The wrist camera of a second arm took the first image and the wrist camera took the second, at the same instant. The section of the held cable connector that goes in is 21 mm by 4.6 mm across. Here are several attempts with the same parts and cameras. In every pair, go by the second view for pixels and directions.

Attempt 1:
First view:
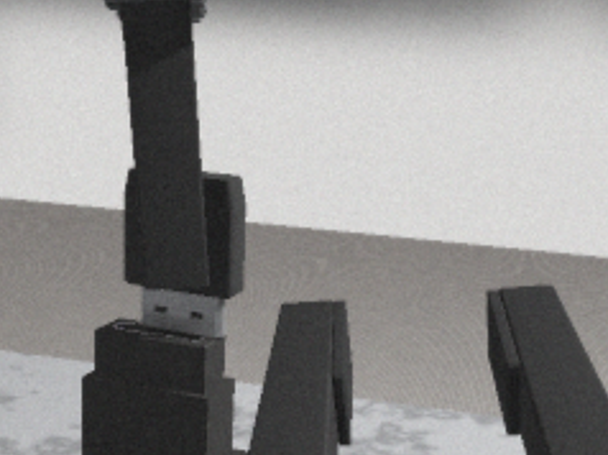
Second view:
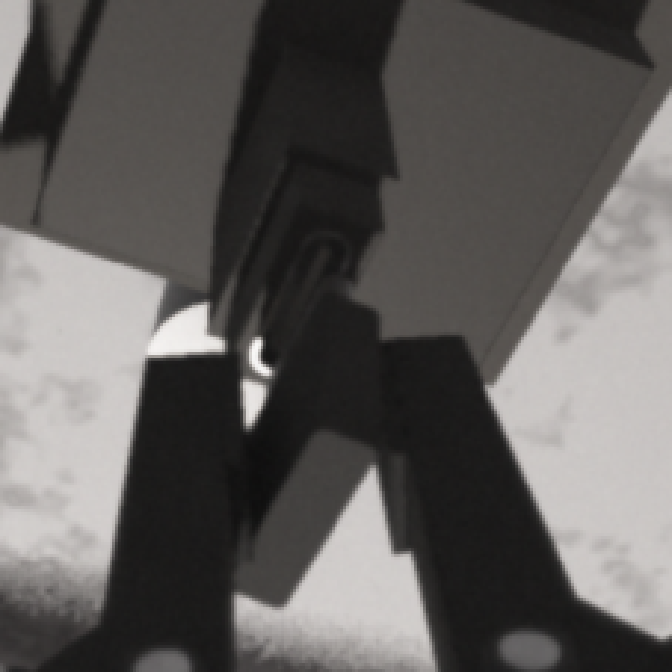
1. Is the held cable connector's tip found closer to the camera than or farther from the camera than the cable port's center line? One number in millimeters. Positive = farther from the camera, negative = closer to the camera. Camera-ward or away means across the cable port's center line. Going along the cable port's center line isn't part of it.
+5.1

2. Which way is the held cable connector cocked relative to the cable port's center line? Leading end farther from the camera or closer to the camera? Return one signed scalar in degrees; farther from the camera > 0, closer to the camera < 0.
+1
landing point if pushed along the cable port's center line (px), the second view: (308, 338)

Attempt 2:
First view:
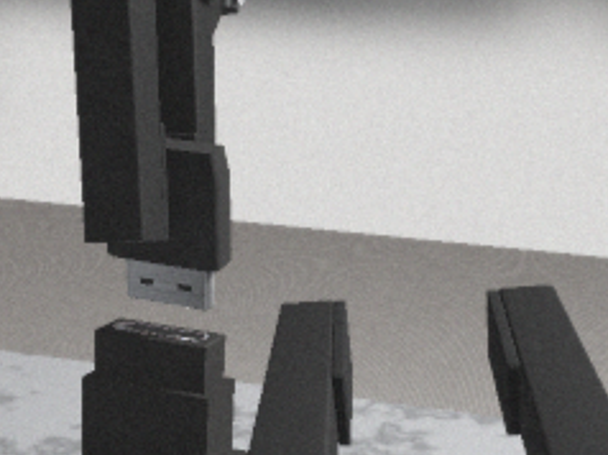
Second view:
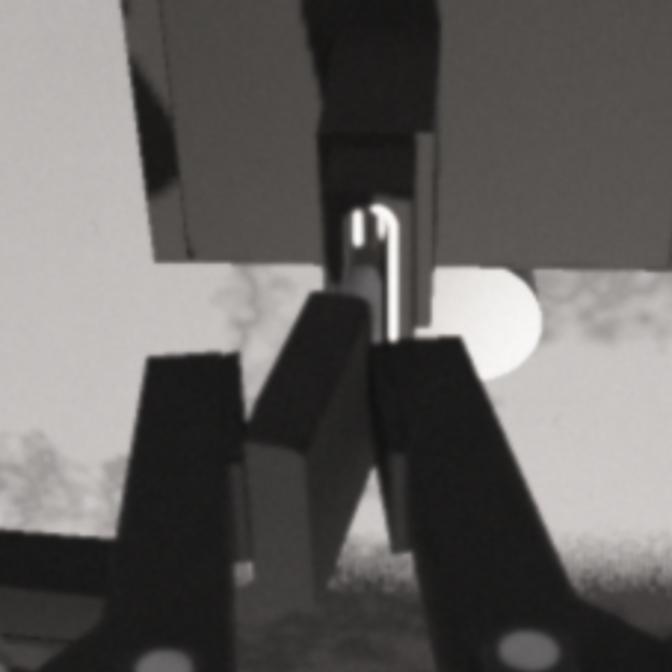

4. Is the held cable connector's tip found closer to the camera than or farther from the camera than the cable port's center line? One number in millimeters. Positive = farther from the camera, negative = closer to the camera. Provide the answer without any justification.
+2.5

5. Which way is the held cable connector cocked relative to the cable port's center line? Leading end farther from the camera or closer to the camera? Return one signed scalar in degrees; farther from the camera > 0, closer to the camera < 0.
-3
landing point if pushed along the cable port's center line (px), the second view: (369, 295)

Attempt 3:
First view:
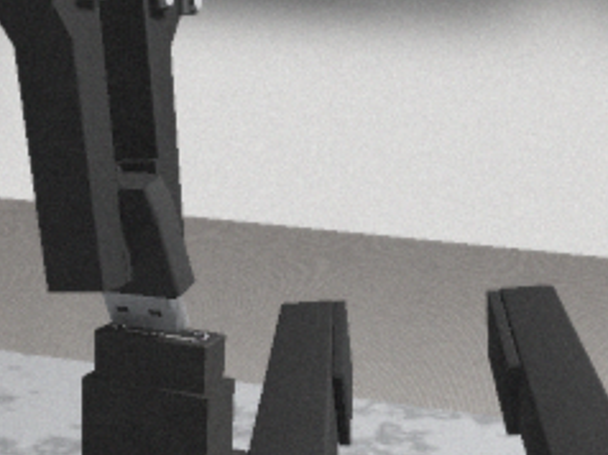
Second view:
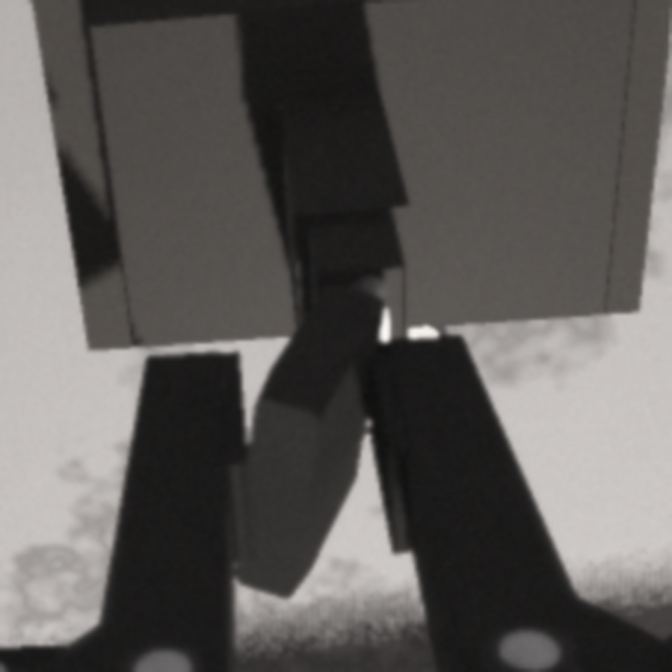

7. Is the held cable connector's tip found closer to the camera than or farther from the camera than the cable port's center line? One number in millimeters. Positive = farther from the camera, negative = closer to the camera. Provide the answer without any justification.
-2.6

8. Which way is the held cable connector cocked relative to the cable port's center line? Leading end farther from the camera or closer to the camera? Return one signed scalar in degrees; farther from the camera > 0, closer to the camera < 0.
+10
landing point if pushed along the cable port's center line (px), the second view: (361, 341)

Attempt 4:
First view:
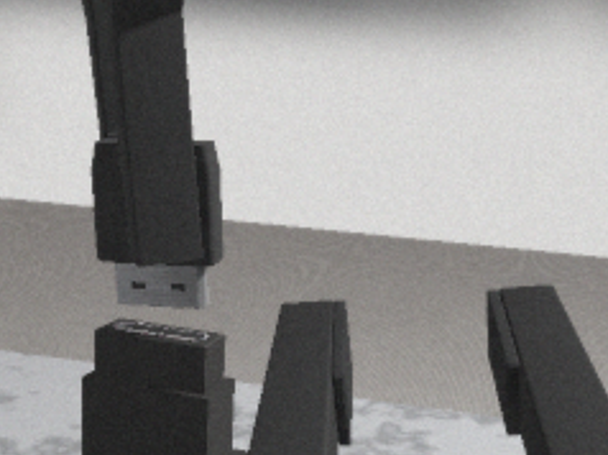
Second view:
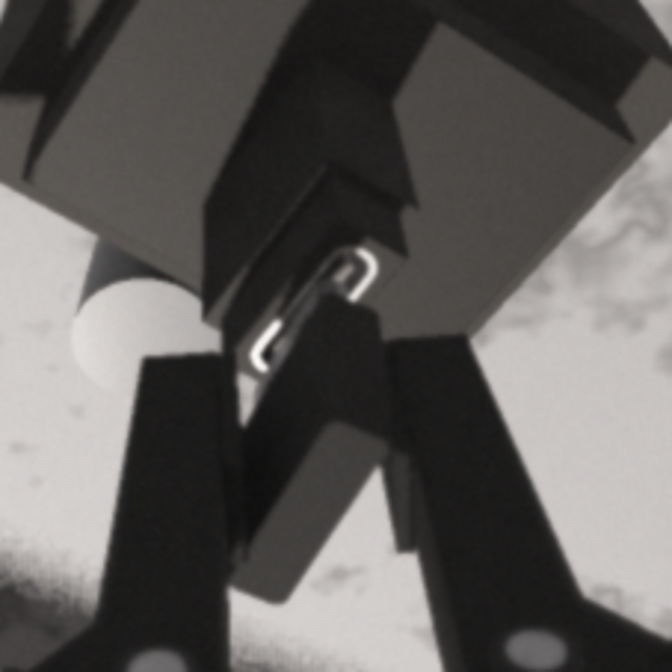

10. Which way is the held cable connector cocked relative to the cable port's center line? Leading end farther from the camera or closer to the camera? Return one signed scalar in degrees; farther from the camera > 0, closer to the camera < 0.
+5
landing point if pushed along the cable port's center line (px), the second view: (297, 313)

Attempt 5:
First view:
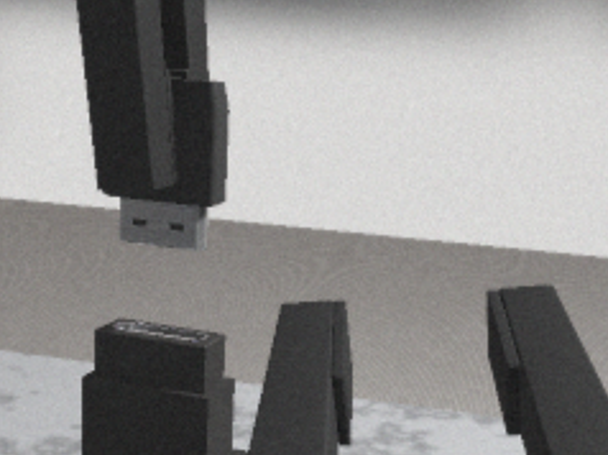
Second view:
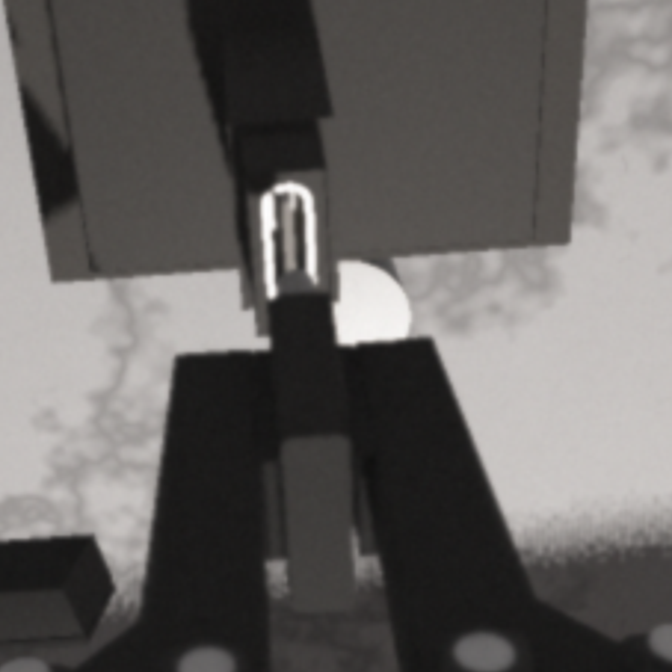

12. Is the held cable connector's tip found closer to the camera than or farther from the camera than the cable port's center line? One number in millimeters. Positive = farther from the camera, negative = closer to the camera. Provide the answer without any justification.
0.0

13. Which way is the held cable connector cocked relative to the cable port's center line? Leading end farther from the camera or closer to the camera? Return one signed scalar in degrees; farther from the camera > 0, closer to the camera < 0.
0
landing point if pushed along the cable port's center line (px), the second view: (290, 256)

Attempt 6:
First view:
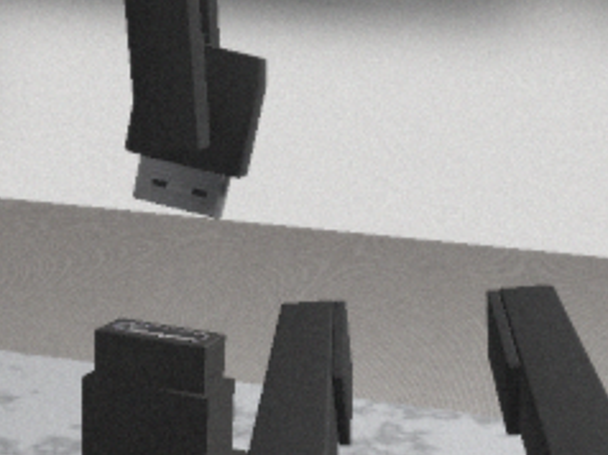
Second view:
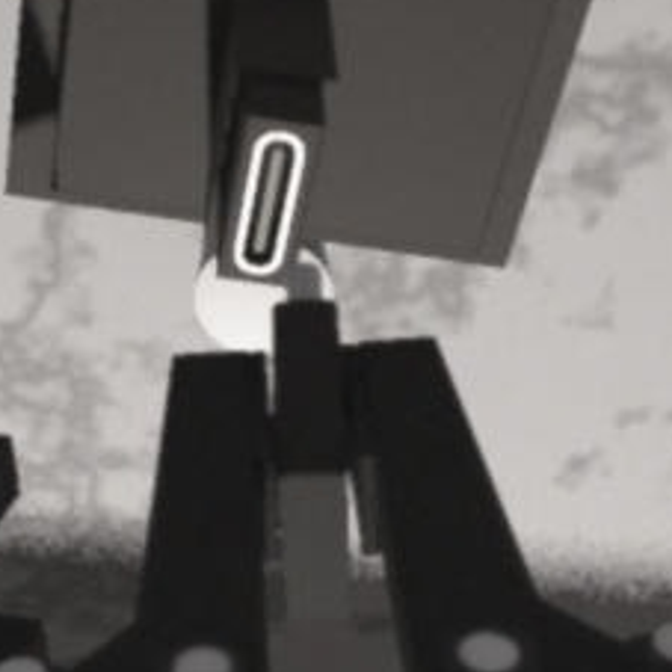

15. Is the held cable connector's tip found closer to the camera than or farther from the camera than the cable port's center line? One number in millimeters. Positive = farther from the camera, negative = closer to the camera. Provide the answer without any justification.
+2.1

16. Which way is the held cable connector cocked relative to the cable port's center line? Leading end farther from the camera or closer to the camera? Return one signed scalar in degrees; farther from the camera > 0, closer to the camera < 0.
-10
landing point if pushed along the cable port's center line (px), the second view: (300, 216)
